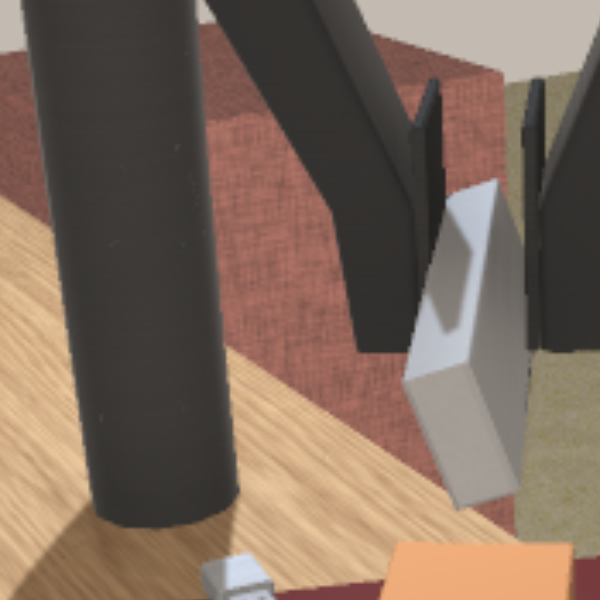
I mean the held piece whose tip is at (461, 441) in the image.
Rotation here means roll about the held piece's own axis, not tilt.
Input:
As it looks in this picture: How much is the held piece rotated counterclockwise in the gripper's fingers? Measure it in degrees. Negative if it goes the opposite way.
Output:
18.2
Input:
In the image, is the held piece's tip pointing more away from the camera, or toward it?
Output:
toward
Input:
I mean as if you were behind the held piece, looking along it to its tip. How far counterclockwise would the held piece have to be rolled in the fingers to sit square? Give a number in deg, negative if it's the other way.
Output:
18.2
